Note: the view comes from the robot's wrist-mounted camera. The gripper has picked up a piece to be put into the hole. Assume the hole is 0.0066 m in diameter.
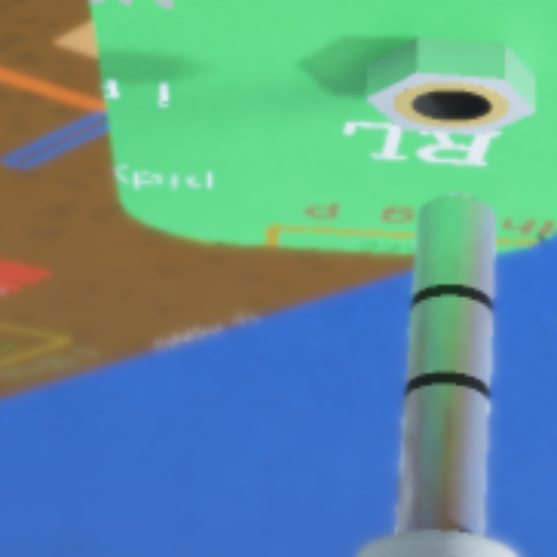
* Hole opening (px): (451, 105)
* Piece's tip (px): (457, 208)
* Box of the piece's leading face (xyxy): [429, 193, 485, 223]
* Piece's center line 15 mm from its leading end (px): (448, 374)
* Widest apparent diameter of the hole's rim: 81 px
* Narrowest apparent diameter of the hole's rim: 31 px
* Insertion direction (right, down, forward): [-0.01, -0.94, 0.34]
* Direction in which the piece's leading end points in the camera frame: [0.00, -0.83, 0.56]
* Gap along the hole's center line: 8.8 mm
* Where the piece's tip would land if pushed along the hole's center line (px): (459, 107)
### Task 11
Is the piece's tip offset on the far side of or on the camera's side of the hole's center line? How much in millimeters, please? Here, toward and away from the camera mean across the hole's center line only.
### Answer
0.3 mm to the far side
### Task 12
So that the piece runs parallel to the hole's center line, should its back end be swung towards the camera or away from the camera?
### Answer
Away
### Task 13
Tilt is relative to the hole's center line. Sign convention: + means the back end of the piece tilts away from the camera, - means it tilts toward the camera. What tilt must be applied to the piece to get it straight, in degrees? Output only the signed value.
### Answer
+14
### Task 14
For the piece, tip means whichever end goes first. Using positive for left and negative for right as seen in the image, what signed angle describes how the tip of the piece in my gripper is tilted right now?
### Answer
-2°
